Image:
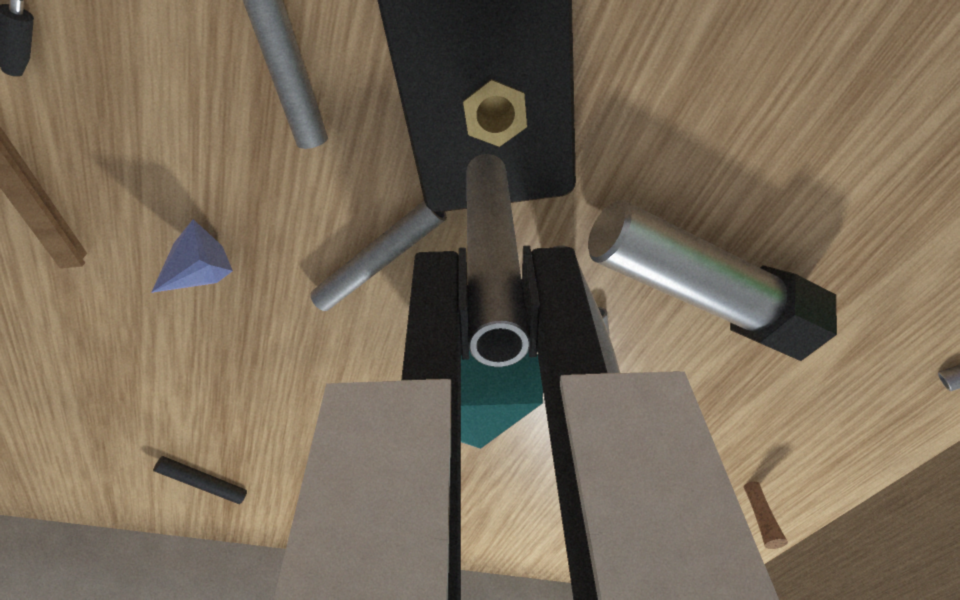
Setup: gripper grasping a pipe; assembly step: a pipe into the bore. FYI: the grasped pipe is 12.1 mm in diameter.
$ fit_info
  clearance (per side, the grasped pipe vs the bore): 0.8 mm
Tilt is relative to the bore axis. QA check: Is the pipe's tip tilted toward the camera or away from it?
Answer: The tip is tilted 4° away from the camera.
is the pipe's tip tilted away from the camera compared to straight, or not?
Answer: yes
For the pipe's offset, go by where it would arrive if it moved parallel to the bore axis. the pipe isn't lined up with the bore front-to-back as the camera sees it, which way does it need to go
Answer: forward, toward the camera
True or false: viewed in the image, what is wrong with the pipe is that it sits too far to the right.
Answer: False
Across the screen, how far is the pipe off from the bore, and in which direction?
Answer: 4.7 mm to the left
